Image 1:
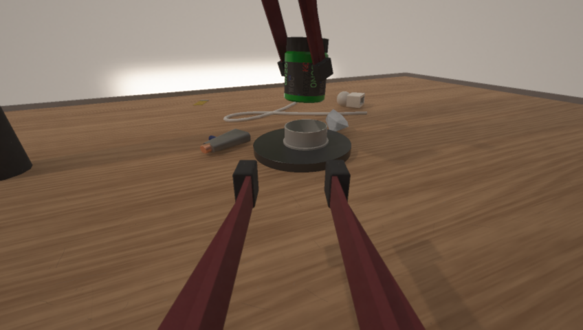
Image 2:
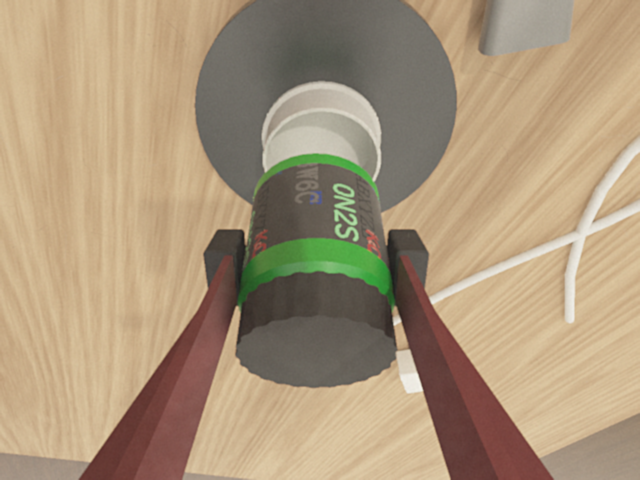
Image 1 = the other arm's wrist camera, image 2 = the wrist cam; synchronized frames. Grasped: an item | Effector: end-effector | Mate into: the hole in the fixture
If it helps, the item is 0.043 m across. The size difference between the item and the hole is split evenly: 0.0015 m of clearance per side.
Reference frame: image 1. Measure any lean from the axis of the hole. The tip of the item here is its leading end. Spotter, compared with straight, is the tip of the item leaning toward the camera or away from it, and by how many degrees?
Toward the camera, 3.2°
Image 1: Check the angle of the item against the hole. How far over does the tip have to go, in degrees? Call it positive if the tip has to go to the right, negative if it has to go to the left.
+3.3°
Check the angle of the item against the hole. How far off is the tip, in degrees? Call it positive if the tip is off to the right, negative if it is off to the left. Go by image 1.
-3.3°
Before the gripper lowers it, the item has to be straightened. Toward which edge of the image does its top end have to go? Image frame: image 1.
Left
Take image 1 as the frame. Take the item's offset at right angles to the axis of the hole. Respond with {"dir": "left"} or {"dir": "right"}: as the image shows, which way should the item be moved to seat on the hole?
{"dir": "right"}
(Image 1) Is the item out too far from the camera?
No
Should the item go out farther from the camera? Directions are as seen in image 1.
Yes
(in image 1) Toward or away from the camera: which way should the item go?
Away from the camera
